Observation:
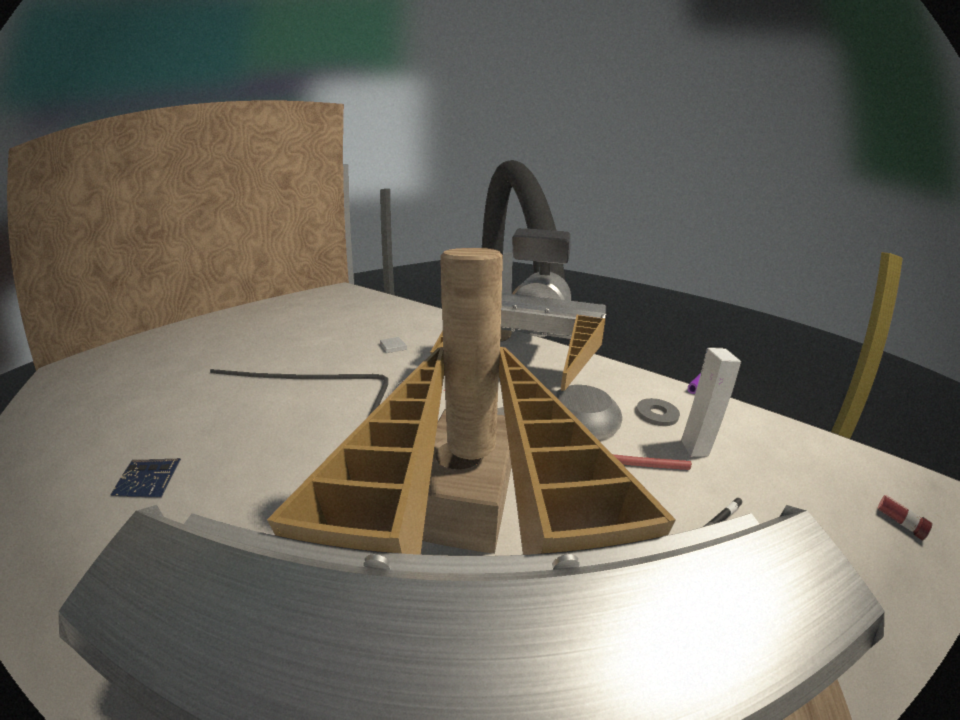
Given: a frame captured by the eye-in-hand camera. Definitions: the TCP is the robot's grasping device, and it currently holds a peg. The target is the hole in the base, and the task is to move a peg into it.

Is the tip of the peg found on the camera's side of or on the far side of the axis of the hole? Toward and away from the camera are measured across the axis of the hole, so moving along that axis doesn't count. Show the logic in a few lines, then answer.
Tip at (471, 445), hole at (458, 451)
Gap along the axis ≈ 9.4 mm
Pushed straight in, it lands at (471, 457)
Its miss has a component of 5.8 px towards the camera
Scale that way ≈ 1.06 px/mm
Offset = 5.8 / 1.06 = 5.5 mm
=> Camera's side

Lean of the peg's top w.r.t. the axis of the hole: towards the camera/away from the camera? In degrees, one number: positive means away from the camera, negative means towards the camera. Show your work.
Tip at (471, 445)
50 mm back along its center line: (471, 366)
If it were straight, that would be at (471, 365)
The difference has a component of 1.8 px towards the camera
At about 0.84 px/mm, that's 1.8 / 0.84 = 2.1 mm
Its top leans asin(2.1 / 50) = 2° that way, so its tip points away from the camera
=> -2
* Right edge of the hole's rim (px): (481, 451)
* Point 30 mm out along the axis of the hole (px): (457, 409)
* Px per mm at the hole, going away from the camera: 1.0
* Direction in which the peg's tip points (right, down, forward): [0.00, 0.91, 0.40]
